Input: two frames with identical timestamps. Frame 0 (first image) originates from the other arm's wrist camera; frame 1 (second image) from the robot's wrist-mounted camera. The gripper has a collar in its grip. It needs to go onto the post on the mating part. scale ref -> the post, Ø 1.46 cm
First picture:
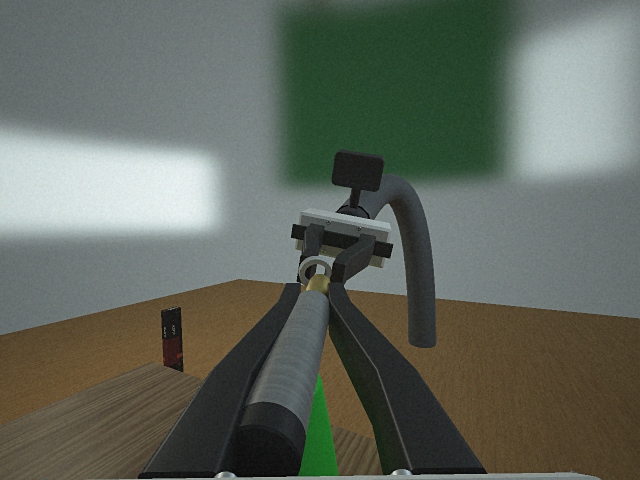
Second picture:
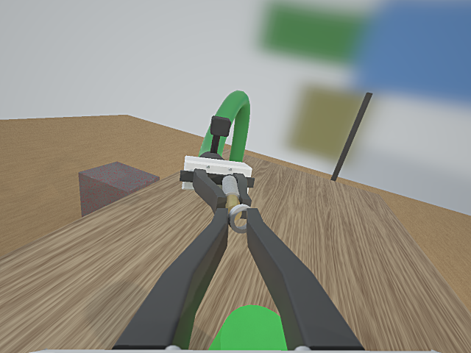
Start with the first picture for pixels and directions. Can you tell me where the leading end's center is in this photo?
(315, 274)

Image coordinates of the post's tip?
(320, 284)

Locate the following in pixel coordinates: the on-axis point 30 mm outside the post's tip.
(325, 269)

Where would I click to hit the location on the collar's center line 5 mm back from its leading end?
(314, 271)

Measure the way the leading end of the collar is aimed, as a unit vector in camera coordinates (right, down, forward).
[0.17, 0.33, -0.93]

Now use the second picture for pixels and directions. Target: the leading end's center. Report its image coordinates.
(240, 217)

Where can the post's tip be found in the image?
(233, 213)

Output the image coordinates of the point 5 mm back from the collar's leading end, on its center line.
(242, 219)

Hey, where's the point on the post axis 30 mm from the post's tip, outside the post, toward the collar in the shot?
(235, 228)

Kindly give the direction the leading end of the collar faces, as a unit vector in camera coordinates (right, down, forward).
[-0.37, -0.14, 0.92]

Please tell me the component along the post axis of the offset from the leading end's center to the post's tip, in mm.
13.0

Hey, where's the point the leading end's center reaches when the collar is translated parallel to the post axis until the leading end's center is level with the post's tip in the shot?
(239, 211)

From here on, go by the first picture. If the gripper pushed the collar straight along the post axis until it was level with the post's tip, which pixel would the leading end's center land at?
(313, 280)

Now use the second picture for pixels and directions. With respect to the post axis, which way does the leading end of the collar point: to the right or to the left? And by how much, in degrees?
18.2° left

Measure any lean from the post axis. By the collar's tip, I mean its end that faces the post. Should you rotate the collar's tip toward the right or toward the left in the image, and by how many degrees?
Toward the right, 18.2°

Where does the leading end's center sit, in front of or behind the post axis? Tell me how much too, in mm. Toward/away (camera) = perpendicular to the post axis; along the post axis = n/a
0.4 mm in front
